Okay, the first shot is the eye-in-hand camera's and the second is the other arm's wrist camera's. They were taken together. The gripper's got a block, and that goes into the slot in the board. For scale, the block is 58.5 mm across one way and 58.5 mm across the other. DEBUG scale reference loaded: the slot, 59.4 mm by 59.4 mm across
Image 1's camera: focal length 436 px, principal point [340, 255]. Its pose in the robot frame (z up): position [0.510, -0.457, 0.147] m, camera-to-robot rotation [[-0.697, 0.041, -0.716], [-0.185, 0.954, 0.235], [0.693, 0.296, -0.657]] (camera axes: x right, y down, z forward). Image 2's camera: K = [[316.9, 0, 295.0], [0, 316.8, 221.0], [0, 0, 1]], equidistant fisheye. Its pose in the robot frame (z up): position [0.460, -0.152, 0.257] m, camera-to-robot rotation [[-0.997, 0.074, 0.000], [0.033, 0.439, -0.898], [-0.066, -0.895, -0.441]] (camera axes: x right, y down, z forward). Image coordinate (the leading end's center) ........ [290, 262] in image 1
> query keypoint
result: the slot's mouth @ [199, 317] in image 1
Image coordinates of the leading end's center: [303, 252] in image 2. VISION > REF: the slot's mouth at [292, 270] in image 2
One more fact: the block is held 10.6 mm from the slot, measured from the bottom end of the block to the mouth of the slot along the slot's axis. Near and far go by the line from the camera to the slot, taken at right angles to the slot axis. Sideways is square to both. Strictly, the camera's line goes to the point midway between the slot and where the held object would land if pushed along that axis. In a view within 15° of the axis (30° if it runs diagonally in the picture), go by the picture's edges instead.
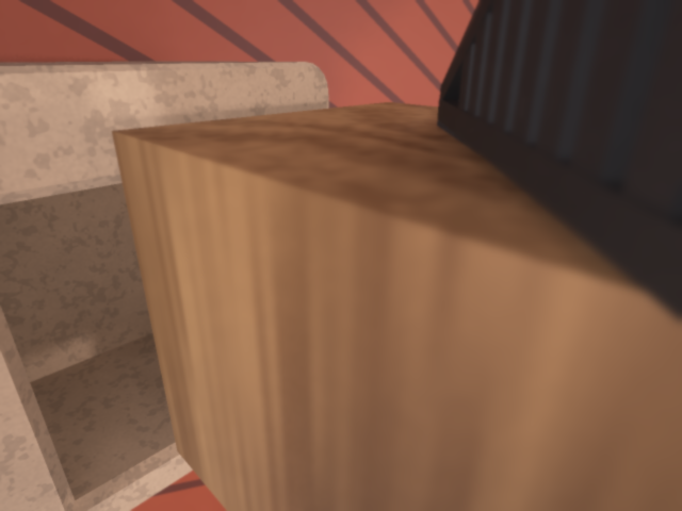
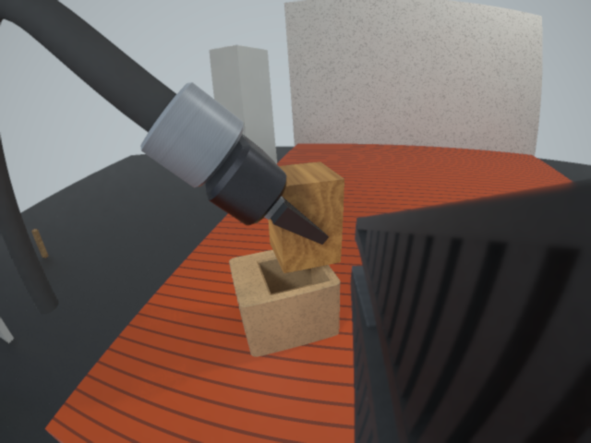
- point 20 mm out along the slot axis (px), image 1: [253, 361]
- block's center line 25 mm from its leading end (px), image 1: [387, 308]
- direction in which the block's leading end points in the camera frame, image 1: [-0.72, -0.30, 0.63]
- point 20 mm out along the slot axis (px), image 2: [291, 253]
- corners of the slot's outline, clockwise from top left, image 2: [258, 261], [310, 250], [330, 279], [271, 293]
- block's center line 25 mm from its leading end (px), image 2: [303, 231]
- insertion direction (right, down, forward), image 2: [0.07, 0.90, 0.44]
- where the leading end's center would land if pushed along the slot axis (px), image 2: [304, 261]
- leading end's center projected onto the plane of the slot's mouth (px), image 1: [260, 247]
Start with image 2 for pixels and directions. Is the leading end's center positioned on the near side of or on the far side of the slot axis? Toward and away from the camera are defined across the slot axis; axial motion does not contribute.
far side
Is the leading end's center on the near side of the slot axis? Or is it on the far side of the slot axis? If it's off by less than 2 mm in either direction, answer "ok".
far side
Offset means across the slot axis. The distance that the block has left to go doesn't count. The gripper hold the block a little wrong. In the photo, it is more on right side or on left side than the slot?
Right side
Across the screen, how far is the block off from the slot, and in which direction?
13 mm to the right
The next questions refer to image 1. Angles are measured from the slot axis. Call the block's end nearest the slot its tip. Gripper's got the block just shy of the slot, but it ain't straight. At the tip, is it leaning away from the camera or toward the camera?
Toward
